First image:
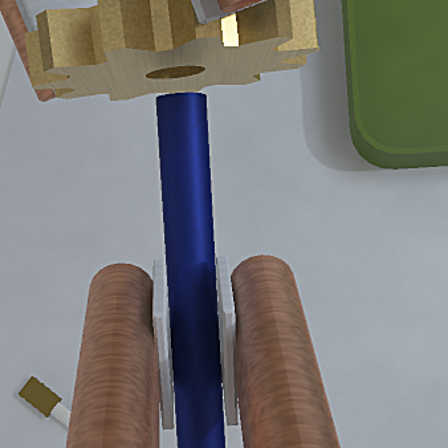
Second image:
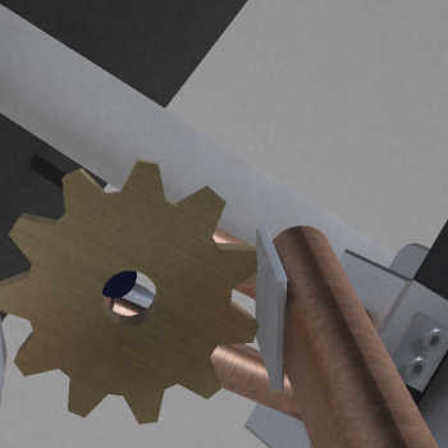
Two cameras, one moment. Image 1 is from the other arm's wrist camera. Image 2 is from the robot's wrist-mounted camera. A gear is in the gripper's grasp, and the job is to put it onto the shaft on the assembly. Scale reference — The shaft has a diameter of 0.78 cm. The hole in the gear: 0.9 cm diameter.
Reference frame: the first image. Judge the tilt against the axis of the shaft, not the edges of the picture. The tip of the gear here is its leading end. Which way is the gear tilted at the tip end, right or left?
Right
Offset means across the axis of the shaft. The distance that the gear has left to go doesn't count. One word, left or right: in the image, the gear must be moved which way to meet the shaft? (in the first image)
right
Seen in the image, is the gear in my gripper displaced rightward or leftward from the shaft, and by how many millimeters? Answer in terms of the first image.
Leftward, 1 mm
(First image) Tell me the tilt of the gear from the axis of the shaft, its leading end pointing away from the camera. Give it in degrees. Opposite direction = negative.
0
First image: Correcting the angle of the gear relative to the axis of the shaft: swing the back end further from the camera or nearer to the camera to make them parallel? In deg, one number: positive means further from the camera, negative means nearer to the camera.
0
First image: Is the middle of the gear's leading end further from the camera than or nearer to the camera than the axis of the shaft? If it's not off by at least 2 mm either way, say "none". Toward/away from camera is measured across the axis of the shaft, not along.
nearer
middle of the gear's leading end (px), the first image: (175, 72)
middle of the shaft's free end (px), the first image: (181, 96)
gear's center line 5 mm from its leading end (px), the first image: (171, 38)
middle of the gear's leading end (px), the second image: (128, 289)
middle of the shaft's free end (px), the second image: (114, 275)
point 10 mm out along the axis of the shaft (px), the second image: (116, 283)
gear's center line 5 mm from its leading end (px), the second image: (129, 295)
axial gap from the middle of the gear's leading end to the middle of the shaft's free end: 3 mm
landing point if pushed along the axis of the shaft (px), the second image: (127, 286)
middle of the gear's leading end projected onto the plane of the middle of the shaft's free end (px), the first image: (176, 93)
